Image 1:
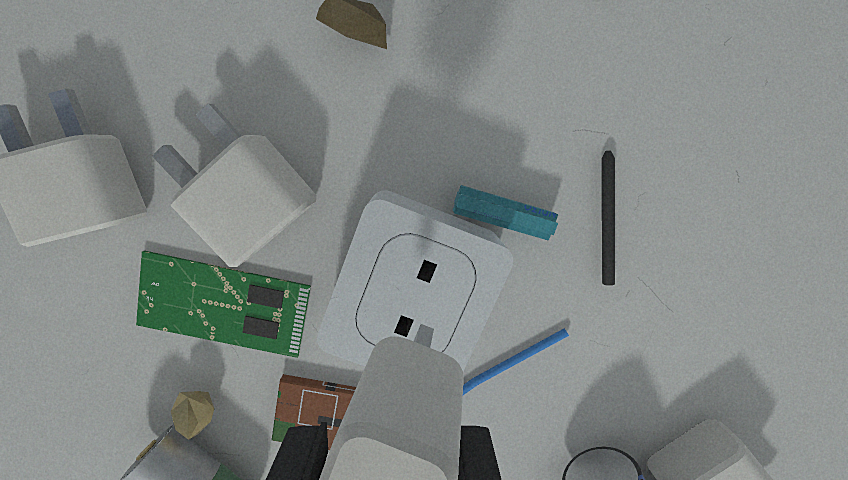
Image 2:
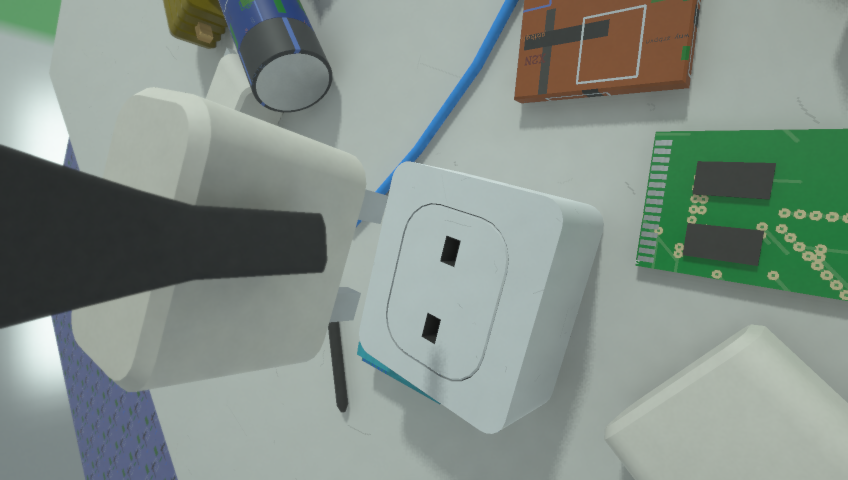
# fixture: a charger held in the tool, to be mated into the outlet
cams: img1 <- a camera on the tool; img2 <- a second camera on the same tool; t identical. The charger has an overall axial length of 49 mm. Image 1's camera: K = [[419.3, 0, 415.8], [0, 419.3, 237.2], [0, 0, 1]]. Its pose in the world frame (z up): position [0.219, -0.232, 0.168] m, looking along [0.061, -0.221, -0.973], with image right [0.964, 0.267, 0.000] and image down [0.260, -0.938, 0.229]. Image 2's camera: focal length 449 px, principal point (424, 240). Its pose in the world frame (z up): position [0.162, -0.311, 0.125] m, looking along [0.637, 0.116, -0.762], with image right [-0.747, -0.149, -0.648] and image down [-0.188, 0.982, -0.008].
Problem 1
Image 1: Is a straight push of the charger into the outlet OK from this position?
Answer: Not yet. Swing the charger's tail end 8° right and 4° towards the camera, pivoting on its tip. Move the charger 1.0 mm right and 9.6 mm towards the camera. Then push it straight in.

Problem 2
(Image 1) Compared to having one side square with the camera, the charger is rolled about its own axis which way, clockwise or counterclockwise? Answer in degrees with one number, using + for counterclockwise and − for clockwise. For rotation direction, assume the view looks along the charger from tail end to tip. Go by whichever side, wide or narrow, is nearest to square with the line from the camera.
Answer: -7

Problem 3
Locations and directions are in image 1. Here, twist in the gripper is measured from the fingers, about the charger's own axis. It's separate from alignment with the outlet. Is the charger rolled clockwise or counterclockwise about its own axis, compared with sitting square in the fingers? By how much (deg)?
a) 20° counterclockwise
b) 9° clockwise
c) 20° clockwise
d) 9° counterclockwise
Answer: c
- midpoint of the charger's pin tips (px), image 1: (411, 364)
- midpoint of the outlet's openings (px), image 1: (415, 299)
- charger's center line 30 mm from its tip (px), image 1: (390, 442)
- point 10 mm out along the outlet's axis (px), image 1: (415, 310)
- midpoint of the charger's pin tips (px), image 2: (365, 256)
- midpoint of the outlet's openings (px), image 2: (440, 290)
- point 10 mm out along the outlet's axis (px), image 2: (415, 293)
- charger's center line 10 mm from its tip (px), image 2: (333, 253)
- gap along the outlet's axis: 27.2 mm
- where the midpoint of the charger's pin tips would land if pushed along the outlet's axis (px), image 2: (441, 254)
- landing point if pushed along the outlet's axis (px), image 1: (411, 324)

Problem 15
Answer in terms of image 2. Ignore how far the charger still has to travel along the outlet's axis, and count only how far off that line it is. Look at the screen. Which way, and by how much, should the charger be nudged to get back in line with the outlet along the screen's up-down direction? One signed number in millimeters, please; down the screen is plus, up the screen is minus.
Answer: +9.6 mm

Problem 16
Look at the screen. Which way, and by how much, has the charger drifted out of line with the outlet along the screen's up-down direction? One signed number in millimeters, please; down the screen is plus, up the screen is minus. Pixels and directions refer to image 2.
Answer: -9.6 mm

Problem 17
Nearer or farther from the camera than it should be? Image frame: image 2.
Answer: nearer

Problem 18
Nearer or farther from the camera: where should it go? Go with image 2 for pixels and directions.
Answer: farther
